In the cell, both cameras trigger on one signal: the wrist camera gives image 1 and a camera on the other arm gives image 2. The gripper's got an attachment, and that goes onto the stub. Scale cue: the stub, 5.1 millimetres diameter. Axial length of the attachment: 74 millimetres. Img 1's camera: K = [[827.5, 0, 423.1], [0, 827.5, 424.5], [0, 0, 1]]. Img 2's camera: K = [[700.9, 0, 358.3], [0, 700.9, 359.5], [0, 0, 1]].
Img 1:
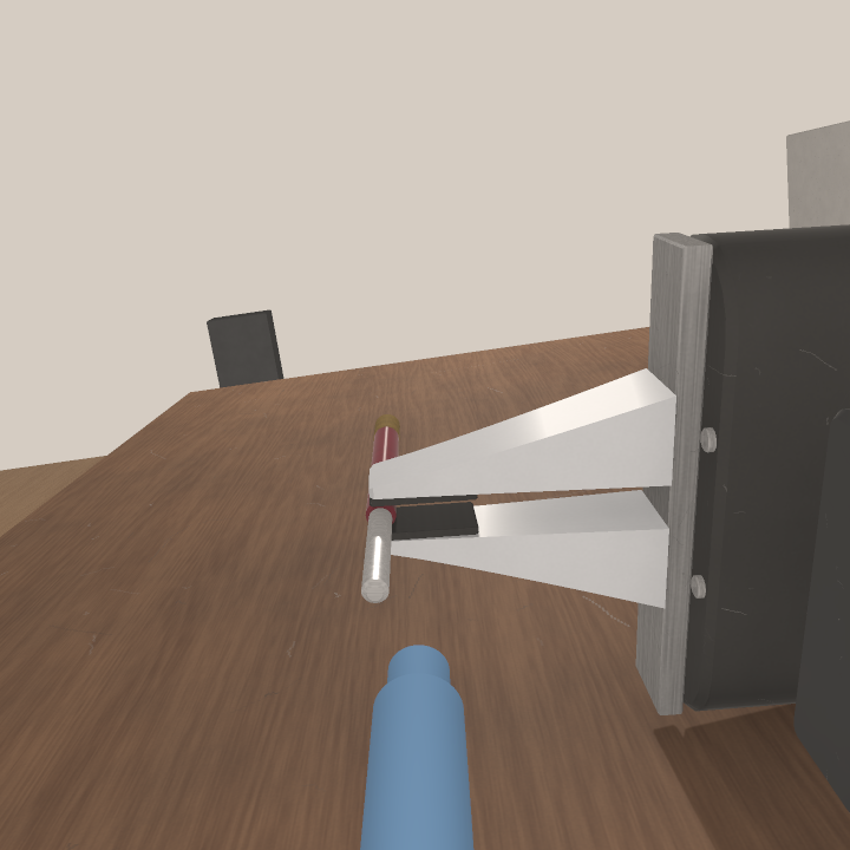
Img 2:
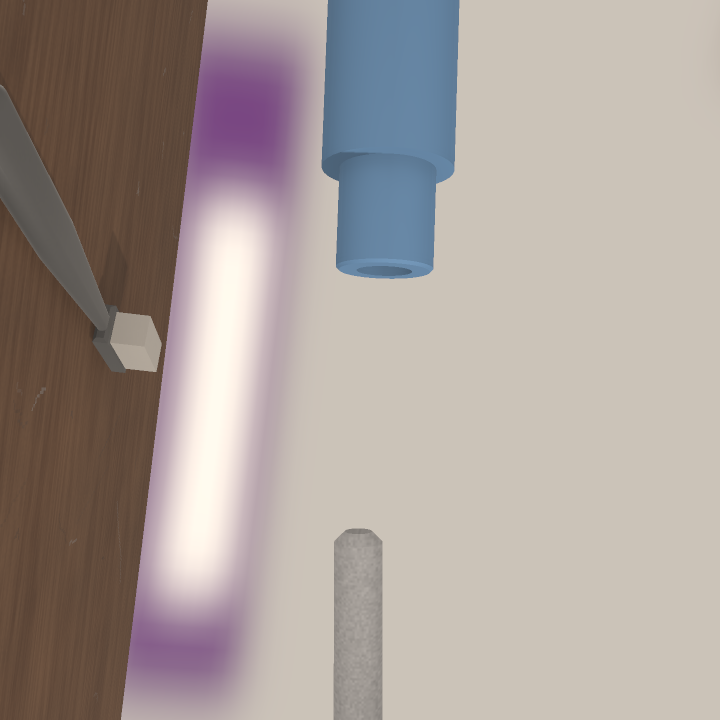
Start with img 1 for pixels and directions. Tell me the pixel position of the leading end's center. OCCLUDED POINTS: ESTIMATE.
[418, 670]
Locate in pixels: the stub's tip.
[374, 594]
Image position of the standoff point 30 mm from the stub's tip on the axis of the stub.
[366, 702]
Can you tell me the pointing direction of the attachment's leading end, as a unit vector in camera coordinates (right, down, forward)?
[0.00, -0.31, 0.95]
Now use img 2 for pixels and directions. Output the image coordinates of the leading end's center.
[384, 271]
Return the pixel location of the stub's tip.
[358, 531]
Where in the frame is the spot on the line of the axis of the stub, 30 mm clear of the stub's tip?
[358, 248]
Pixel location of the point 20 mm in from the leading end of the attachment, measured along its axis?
[391, 66]
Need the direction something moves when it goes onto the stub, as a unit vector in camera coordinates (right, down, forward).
[0.00, 1.00, -0.03]
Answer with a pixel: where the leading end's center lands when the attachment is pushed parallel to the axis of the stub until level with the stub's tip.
[384, 548]
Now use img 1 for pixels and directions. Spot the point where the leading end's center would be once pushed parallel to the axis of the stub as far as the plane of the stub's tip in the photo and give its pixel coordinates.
[417, 580]
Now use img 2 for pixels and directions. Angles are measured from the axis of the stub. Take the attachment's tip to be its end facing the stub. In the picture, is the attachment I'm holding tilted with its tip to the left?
Yes
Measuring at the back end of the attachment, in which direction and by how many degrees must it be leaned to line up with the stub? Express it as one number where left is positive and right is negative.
+2°
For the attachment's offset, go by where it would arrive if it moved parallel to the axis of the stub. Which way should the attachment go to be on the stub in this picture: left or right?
left
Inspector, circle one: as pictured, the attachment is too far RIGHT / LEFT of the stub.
Right
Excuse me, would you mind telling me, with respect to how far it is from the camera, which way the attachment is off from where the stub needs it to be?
Too near the camera
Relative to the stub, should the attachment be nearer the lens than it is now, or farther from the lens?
Farther
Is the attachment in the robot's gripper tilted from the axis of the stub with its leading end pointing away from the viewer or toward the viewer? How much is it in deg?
Toward, 1°
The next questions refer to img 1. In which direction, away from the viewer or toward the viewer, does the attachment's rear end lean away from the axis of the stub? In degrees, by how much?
Toward, 2°
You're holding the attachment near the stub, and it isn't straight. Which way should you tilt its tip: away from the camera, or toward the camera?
toward
